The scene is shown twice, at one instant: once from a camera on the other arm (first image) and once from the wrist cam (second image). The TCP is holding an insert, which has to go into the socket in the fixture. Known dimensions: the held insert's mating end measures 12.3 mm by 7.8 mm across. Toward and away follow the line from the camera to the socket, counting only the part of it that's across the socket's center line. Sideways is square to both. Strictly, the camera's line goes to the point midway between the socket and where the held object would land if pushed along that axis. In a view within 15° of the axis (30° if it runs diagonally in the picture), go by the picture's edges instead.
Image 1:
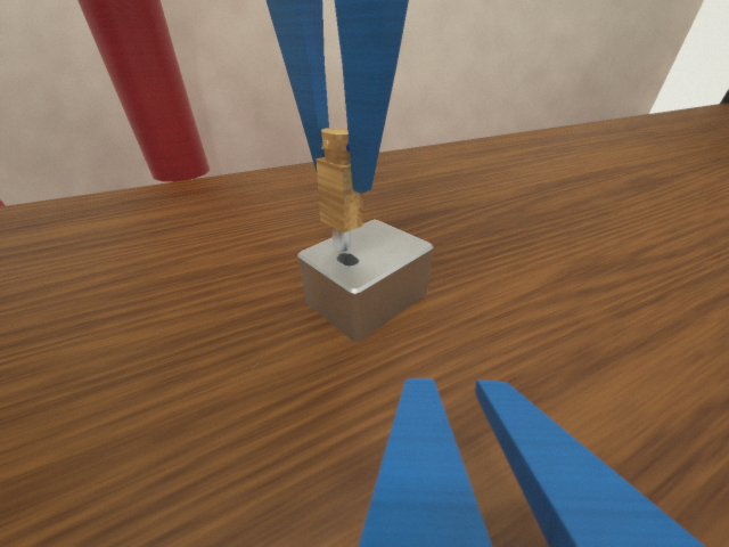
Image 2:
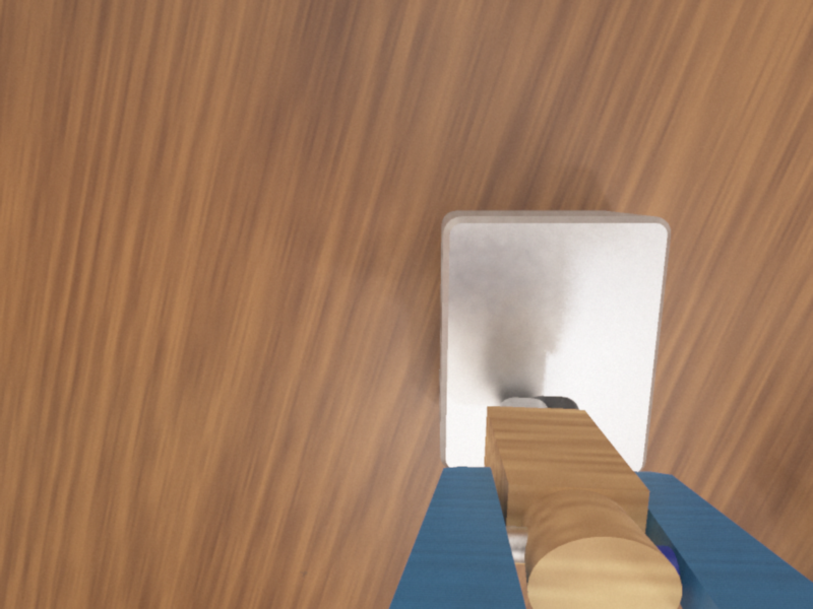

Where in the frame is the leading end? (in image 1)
[341, 247]
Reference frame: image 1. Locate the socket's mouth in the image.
[347, 259]
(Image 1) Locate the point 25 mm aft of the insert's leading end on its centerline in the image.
[340, 205]
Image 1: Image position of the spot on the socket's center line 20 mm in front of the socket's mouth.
[345, 227]
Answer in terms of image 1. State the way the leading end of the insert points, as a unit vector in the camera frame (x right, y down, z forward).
[-0.03, 0.82, 0.57]
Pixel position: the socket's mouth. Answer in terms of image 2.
[550, 414]
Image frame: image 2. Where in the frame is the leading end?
[521, 410]
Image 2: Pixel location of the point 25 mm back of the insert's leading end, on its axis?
[543, 458]
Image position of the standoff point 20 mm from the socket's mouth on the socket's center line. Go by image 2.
[571, 455]
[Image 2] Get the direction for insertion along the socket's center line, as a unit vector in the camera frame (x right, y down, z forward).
[0.06, -0.22, 0.97]
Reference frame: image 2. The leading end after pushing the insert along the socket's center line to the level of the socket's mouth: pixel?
[519, 405]
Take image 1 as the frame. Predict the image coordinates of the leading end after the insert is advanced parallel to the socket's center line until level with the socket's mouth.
[341, 252]
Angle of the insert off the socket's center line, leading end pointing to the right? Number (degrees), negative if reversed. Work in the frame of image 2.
-1
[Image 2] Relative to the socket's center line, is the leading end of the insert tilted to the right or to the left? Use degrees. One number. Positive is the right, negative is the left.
-1
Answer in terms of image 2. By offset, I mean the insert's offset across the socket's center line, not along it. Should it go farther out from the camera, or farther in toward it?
Farther out from the camera, 5.6 mm.
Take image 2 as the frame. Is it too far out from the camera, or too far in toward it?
Too far in toward the camera, 5.6 mm.
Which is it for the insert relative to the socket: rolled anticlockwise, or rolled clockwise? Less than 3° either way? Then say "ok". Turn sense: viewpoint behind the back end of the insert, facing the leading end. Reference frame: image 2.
ok
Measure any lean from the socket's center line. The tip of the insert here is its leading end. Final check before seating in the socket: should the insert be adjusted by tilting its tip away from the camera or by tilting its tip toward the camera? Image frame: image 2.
It should be adjusted by tilting its tip 3° toward the camera.
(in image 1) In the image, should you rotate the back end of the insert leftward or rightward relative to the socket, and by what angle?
Leftward, 2°
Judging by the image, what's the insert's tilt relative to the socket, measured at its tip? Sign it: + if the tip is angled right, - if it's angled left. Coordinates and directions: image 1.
-2°
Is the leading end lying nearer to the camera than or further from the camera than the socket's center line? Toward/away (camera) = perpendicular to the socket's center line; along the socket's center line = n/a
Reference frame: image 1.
further
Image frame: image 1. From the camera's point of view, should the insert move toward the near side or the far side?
Toward the near side.
